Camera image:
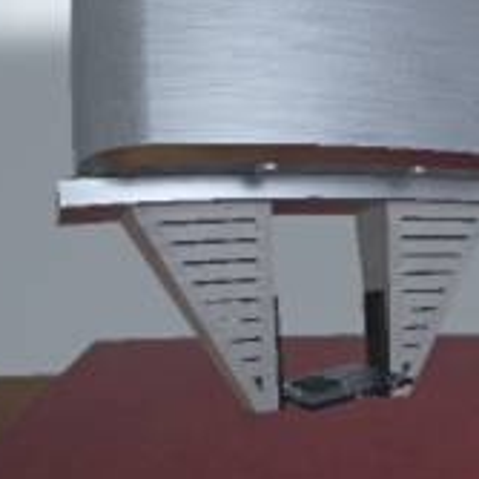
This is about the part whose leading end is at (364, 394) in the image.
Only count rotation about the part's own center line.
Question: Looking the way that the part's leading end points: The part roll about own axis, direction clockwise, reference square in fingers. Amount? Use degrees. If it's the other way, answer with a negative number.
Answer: 8
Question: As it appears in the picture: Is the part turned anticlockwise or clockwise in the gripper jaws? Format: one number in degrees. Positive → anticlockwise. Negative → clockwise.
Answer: 8
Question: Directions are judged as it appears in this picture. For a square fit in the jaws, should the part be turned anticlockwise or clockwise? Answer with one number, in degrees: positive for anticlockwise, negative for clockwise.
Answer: -8
